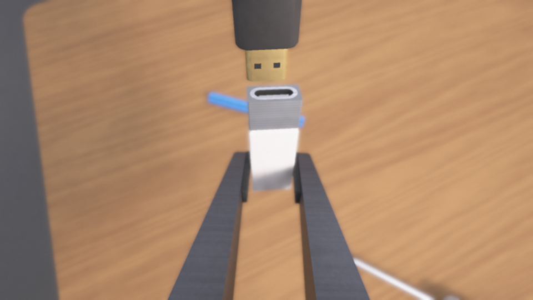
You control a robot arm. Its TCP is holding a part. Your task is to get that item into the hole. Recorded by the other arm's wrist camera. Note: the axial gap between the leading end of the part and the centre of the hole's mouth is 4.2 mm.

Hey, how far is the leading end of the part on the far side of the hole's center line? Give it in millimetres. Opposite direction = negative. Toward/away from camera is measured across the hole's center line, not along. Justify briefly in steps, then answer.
Tip at (266, 78), hole at (273, 93)
Gap along the axis ≈ 4.2 mm
Pushed straight in, it lands at (266, 96)
Its miss has a component of 3.2 px towards the camera
Scale that way ≈ 2.66 px/mm
Offset = 3.2 / 2.66 = 1.2 mm
Answer: -1.2
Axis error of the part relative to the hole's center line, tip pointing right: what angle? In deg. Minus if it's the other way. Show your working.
Tip at (266, 78)
10 mm back along its center line: (266, 26)
If it were straight, that would be at (267, 27)
The difference has a component of 0.5 px left
At about 5.69 px/mm, that's 0.5 / 5.69 = 0.1 mm
Its rear end leans asin(0.1 / 10) = 1° that way, so its tip points right
Answer: +1
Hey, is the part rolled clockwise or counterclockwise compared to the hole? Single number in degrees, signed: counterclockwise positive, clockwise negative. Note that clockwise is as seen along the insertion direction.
+1
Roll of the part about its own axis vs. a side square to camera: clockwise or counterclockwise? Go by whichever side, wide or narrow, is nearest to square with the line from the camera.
Counterclockwise
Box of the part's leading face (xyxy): [246, 75, 286, 82]
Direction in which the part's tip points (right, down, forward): [0.00, 0.73, 0.68]
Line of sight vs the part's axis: 63°
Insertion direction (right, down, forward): [-0.01, 0.69, 0.73]
